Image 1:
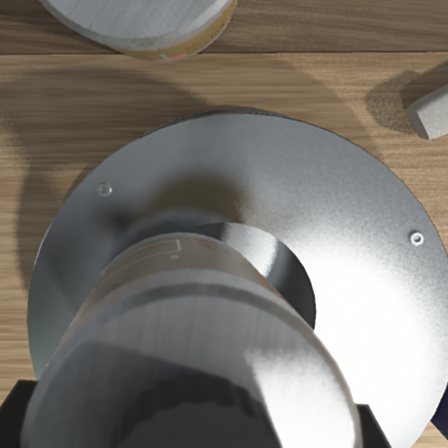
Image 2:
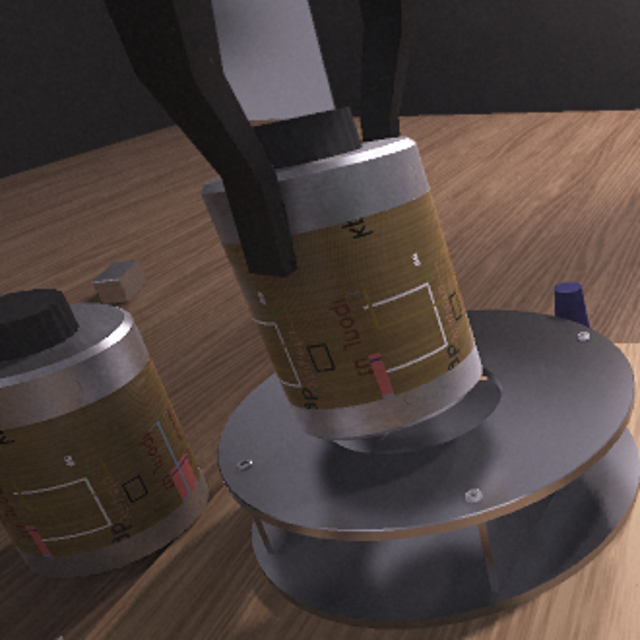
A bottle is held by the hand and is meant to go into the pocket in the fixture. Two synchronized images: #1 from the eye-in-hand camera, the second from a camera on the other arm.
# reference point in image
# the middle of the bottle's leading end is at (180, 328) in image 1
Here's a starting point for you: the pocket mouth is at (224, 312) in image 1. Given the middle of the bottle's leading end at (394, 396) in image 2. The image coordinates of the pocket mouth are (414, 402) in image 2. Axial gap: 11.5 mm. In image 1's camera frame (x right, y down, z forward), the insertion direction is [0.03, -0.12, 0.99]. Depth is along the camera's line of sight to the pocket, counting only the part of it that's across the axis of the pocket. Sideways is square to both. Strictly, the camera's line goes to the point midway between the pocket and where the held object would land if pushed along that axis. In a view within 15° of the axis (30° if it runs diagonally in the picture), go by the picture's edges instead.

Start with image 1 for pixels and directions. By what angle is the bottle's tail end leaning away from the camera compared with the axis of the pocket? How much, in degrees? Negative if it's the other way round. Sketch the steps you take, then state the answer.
Leading end at (180, 328)
50 mm back along its center line: (186, 390)
If it were straight, that would be at (168, 419)
The difference has a component of 27.3 px closer to the camera
At about 3.94 px/mm, that's 27.3 / 3.94 = 6.9 mm
Its tail end leans asin(6.9 / 50) = 8° that way, so its leading end points farther from the camera
So: -8
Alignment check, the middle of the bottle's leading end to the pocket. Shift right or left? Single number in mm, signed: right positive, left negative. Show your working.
Leading end at (180, 328), pocket at (224, 312)
Gap along the axis ≈ 11.5 mm
Pushed straight in, it lands at (181, 313)
Its miss has a component of 42.1 px left
Scale that way ≈ 2.85 px/mm
Offset = 42.1 / 2.85 = 14.8 mm
So: 14.8
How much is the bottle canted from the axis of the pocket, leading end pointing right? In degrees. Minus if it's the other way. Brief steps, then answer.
Leading end at (180, 328)
50 mm back along its center line: (186, 390)
If it were straight, that would be at (168, 419)
The difference has a component of 17.6 px right
At about 4.2 px/mm, that's 17.6 / 4.2 = 4.2 mm
Its tail end leans asin(4.2 / 50) = 5° that way, so its leading end points left
So: -5
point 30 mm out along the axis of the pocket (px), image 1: (226, 354)
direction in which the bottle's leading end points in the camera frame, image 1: [-0.06, 0.02, 1.00]
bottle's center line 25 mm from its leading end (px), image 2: (370, 330)
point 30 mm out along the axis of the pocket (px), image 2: (396, 329)
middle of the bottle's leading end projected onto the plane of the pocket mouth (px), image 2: (401, 424)
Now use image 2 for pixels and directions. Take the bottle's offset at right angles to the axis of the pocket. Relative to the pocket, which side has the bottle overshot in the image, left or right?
Left
